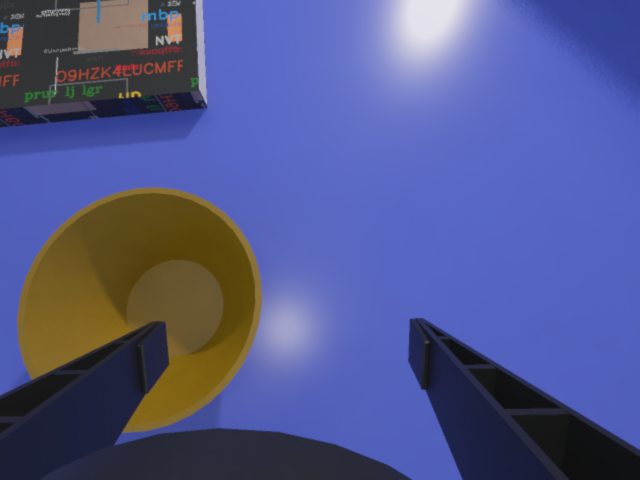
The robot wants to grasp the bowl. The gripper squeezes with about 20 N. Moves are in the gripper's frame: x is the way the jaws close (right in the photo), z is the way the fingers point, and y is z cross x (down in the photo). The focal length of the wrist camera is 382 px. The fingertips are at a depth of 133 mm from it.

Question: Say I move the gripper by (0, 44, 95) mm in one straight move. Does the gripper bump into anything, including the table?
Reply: Yes

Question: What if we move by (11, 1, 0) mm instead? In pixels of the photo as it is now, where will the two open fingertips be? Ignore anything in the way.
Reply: (199, 344) and (439, 341)

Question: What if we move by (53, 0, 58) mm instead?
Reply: (317, 288) and (485, 286)

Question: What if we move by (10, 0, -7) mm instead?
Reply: (190, 352) and (444, 349)

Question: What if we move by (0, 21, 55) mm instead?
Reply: (213, 331) and (381, 329)

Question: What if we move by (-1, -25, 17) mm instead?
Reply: (177, 262) and (398, 260)

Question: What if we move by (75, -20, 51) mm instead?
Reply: (365, 252) and (542, 250)
